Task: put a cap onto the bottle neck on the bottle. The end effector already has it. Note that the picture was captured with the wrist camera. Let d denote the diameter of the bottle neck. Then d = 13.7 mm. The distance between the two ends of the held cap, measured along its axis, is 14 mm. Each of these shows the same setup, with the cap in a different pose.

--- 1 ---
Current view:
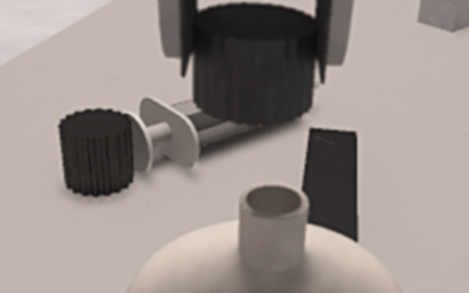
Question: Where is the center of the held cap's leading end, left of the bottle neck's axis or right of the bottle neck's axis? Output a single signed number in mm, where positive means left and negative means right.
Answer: 5

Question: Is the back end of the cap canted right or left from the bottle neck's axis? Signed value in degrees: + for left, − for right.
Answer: 0

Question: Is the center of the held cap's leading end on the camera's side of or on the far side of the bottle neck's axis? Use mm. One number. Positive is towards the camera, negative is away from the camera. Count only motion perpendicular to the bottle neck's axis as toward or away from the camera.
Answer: 8
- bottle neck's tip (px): (274, 199)
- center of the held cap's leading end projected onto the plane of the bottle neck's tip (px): (248, 221)

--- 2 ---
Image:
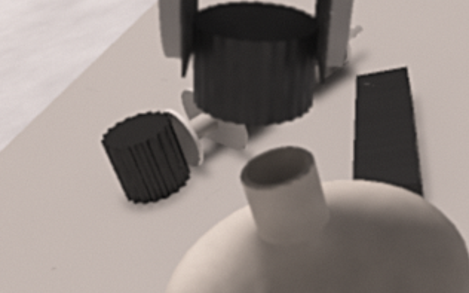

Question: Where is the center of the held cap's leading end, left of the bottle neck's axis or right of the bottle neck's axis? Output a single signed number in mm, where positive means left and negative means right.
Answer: 0

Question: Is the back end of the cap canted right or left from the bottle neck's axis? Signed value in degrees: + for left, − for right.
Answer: -17

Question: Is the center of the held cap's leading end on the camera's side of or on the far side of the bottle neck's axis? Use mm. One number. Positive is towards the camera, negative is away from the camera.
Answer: -2
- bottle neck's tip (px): (276, 166)
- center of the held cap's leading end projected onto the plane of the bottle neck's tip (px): (272, 162)

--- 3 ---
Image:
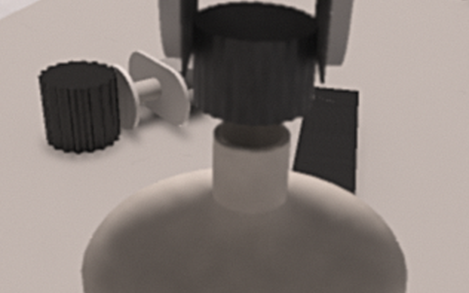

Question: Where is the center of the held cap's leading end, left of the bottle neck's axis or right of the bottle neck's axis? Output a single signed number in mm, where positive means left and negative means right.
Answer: 0

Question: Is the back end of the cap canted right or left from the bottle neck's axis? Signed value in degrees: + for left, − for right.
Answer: 0

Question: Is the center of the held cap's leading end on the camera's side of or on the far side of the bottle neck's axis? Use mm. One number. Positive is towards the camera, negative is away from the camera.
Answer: 0
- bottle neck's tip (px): (252, 132)
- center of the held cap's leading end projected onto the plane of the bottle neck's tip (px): (252, 132)

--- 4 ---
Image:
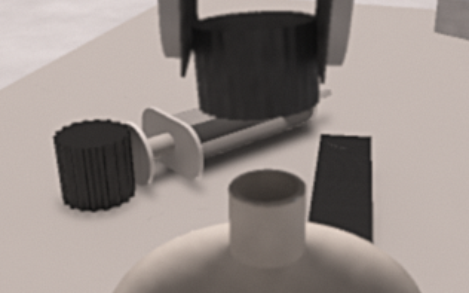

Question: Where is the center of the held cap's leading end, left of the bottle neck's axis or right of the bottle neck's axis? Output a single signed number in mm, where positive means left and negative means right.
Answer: 1

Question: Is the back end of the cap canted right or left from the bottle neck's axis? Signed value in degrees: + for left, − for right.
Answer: 4

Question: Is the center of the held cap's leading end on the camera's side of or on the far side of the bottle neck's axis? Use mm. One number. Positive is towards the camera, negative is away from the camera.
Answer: -3
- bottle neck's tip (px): (267, 186)
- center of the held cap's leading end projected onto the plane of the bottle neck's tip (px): (260, 178)

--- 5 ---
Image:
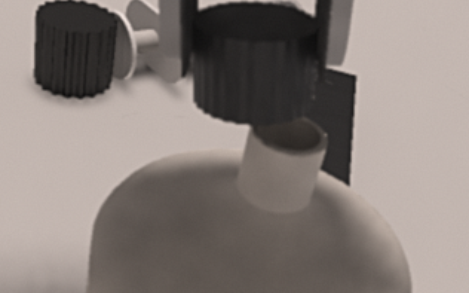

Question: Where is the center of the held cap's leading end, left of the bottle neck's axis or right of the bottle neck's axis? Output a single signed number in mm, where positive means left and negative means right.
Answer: 7

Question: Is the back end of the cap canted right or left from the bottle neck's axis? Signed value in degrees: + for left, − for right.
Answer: 10

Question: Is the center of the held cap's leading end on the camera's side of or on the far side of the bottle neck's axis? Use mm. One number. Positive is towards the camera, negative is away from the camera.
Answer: -2
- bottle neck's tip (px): (289, 131)
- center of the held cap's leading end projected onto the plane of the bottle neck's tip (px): (249, 116)

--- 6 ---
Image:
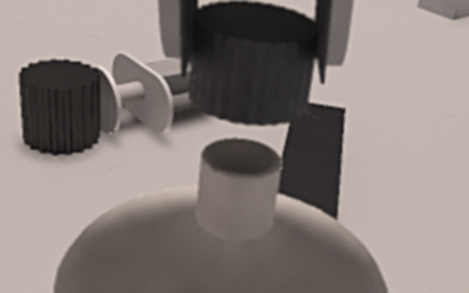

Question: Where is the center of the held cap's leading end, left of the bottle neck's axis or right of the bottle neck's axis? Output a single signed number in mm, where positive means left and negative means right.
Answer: 0

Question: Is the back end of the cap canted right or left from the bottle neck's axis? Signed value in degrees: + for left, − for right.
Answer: 0

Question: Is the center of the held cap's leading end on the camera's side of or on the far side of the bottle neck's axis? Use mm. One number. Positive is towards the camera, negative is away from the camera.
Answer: -6
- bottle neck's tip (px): (241, 156)
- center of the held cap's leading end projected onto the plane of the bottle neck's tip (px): (243, 141)

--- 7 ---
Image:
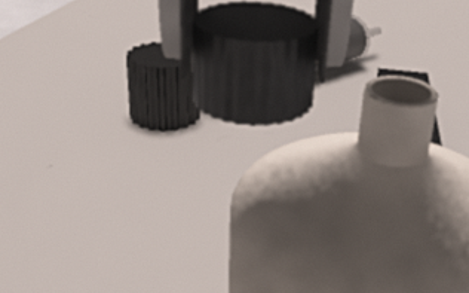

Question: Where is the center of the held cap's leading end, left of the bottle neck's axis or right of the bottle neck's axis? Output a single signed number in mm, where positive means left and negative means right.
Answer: 26

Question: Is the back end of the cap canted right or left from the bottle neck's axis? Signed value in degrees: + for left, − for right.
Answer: 0

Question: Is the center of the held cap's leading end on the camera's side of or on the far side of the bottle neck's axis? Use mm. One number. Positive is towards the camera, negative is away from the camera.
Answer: 12
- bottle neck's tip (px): (401, 90)
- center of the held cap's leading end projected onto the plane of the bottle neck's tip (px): (253, 103)

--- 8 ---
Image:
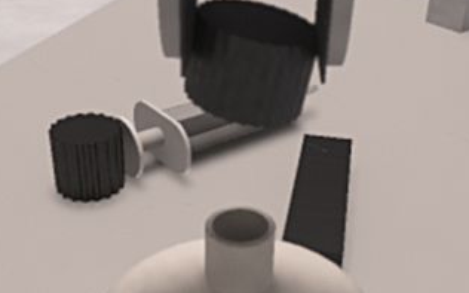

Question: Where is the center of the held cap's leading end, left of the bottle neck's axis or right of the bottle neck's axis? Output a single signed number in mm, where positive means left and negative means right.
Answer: 0

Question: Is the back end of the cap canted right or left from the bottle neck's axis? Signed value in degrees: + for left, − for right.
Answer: -10

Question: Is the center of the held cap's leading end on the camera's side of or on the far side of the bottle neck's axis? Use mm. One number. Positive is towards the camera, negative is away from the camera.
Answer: 3
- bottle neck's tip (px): (240, 224)
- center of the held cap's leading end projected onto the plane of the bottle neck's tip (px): (239, 233)
